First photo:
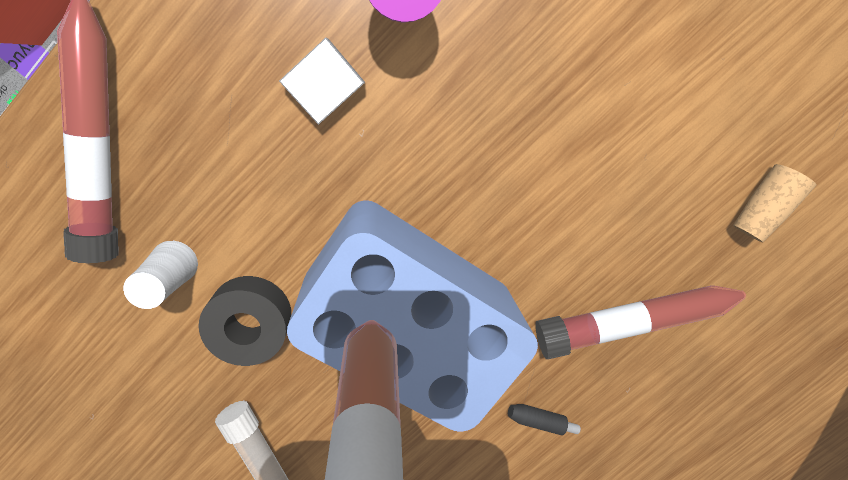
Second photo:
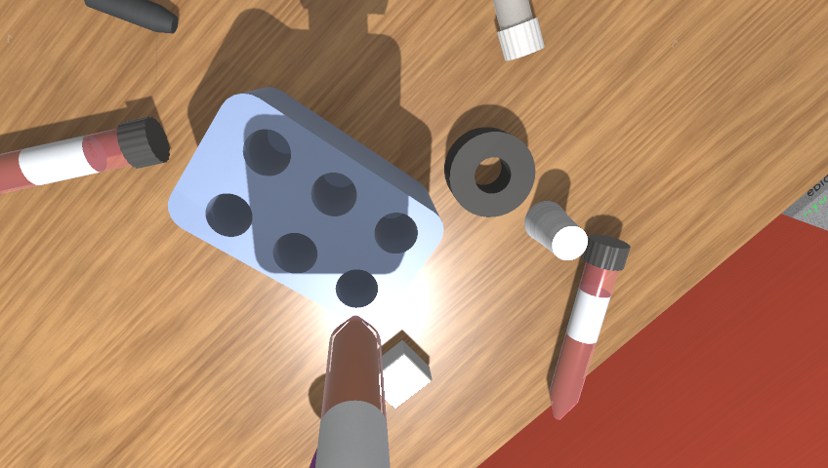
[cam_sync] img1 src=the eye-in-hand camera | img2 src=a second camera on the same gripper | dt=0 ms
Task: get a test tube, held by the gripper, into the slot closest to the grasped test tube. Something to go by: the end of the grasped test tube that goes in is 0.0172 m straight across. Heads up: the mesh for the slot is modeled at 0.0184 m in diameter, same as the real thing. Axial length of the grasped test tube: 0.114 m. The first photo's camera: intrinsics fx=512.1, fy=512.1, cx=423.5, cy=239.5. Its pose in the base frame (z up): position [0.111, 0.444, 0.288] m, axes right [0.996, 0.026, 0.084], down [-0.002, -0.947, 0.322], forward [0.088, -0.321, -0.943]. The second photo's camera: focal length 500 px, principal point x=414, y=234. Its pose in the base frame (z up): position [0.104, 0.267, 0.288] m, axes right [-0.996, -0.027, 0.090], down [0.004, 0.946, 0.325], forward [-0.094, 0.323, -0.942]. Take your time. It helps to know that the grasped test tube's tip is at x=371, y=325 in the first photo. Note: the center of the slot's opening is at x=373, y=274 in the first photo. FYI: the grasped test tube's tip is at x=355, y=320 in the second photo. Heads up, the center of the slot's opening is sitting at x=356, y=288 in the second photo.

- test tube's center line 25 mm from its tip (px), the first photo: x=369, y=363
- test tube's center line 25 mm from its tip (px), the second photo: x=354, y=359

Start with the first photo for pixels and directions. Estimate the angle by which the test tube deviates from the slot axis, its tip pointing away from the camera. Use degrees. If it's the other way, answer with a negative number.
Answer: 0
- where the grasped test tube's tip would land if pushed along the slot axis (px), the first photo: x=372, y=284
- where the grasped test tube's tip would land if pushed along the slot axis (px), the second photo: x=357, y=279
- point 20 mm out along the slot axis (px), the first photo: x=372, y=295

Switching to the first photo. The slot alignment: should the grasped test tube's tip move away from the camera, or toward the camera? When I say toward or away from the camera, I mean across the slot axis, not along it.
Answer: toward

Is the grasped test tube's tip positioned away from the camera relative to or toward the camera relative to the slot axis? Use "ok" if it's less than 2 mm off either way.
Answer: away
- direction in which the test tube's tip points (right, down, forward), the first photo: [-0.07, -0.32, 0.95]
